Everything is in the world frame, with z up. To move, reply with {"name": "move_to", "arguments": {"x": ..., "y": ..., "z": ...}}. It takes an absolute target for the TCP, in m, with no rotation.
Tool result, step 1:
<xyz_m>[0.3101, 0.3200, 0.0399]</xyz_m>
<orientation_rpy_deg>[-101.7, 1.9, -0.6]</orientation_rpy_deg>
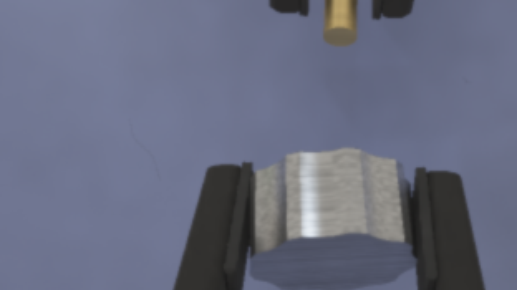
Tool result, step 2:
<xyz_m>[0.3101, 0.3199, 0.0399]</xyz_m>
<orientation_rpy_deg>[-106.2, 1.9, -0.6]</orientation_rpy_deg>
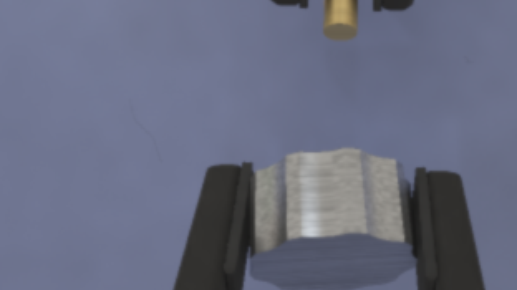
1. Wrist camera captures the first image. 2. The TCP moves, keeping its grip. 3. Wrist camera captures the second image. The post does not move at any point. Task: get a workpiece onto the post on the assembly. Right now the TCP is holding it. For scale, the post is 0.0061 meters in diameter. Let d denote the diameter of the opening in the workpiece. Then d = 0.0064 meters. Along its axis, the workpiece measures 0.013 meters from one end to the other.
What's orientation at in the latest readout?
[-106.2, 1.9, -0.6]
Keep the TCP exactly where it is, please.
{"name": "move_to", "arguments": {"x": 0.3101, "y": 0.3199, "z": 0.0399}}
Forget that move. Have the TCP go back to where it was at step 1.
{"name": "move_to", "arguments": {"x": 0.3101, "y": 0.3200, "z": 0.0399}}
